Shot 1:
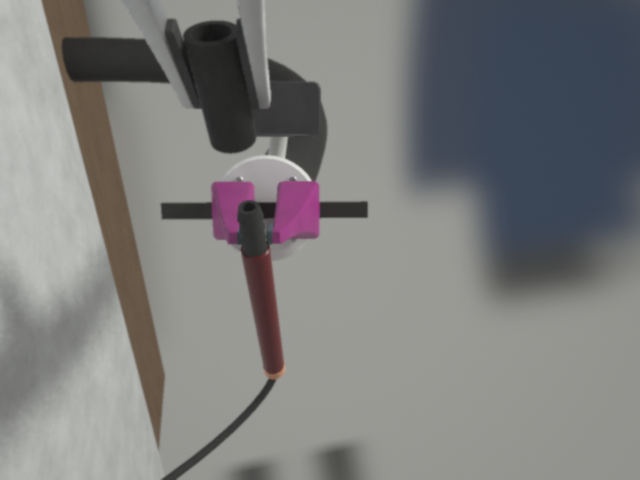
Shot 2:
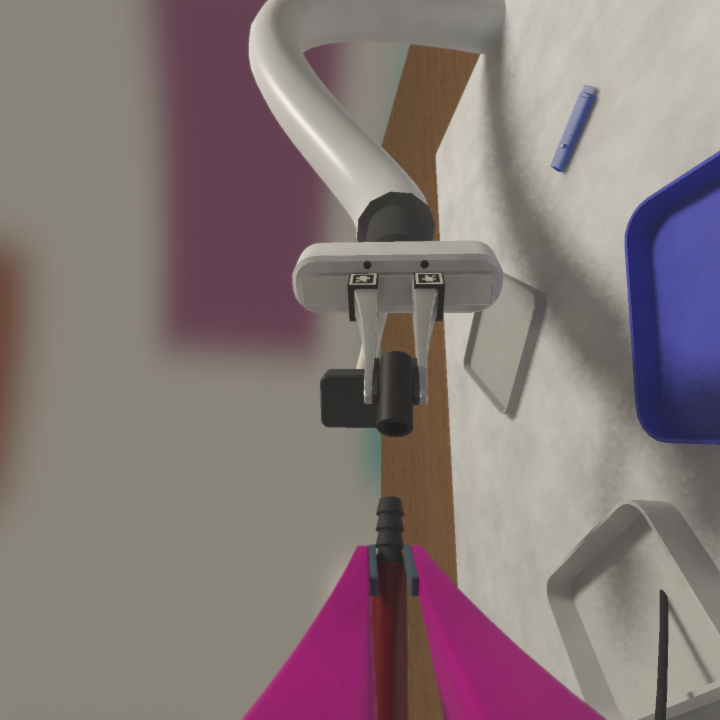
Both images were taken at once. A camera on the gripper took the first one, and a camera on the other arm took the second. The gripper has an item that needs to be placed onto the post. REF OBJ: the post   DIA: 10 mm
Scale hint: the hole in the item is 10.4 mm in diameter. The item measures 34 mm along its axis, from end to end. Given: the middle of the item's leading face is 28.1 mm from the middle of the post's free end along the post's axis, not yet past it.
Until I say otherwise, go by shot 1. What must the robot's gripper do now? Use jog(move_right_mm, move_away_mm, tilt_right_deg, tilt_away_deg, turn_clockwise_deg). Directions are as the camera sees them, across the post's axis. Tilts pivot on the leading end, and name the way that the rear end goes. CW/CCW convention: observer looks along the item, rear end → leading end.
jog(1.4, -1.2, 2, 3, 0)
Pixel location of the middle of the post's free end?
[248, 207]
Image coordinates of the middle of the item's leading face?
[233, 139]
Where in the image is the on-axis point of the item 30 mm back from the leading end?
[214, 47]
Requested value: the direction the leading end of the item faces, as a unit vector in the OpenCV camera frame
[0.02, 0.65, 0.76]
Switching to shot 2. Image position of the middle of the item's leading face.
[394, 428]
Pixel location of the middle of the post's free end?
[390, 499]
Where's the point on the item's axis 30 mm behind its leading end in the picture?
[396, 368]
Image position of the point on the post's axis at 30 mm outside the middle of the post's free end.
[390, 425]
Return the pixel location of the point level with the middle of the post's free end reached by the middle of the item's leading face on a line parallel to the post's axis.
[394, 499]
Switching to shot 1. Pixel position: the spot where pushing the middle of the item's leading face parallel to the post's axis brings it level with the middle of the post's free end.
[244, 205]
